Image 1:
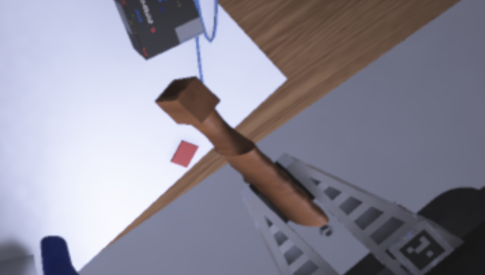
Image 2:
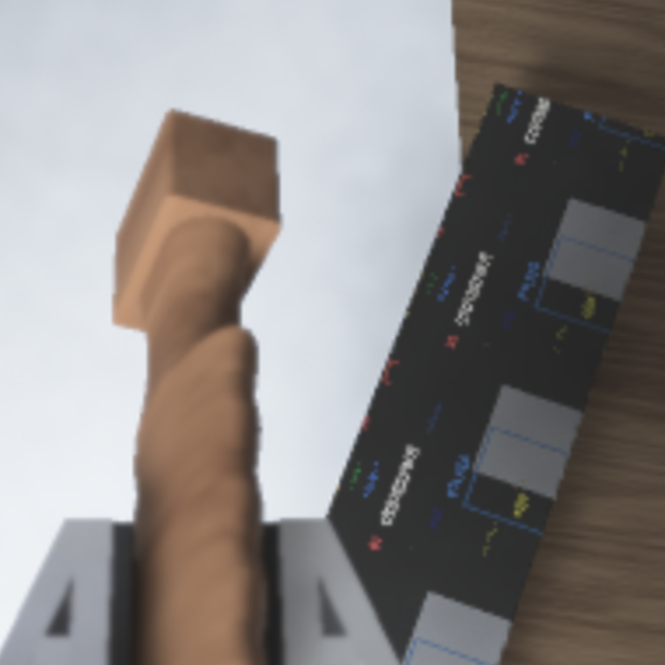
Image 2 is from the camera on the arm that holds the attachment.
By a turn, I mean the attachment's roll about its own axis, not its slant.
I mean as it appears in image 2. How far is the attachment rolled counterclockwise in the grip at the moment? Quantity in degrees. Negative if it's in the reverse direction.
-19
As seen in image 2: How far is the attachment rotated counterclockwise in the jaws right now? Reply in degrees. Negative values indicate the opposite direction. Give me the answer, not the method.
-19
